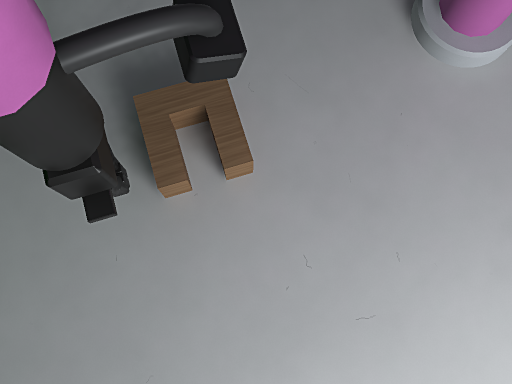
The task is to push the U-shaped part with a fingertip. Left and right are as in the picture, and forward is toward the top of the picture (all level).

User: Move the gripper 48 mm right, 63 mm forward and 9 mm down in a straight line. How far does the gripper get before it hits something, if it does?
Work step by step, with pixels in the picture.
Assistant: Path of the gripper's tip: (117, 181) to (185, 108)
Height above the table: 18 mm to 9 mm
After 27 mm, a finger hits the U-shaped part at (146, 147).
Answer: About 27 mm
